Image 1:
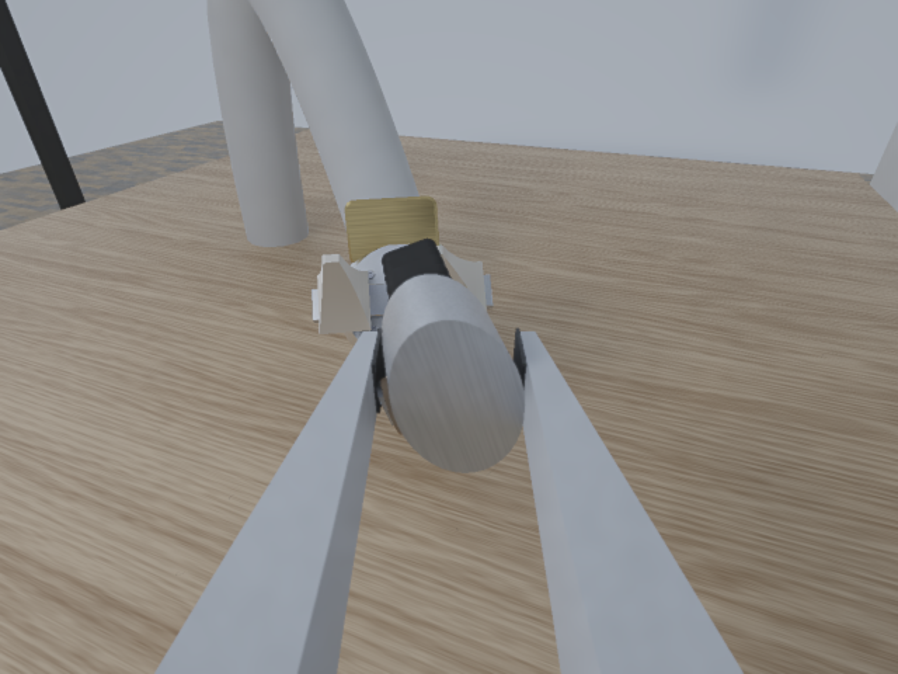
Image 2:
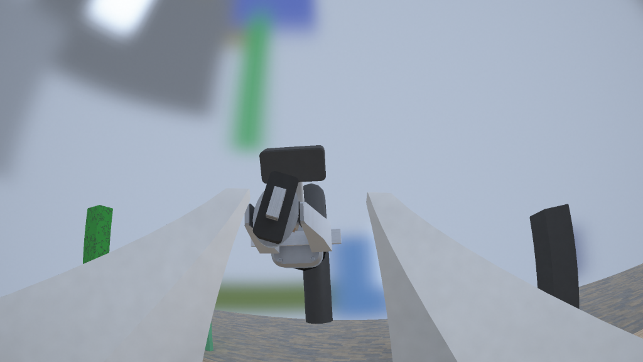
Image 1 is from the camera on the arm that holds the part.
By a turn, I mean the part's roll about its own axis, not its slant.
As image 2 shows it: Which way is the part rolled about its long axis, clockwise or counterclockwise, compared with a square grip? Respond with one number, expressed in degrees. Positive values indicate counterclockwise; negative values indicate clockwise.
-17
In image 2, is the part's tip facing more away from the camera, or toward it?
toward
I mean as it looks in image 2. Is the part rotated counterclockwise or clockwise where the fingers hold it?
clockwise
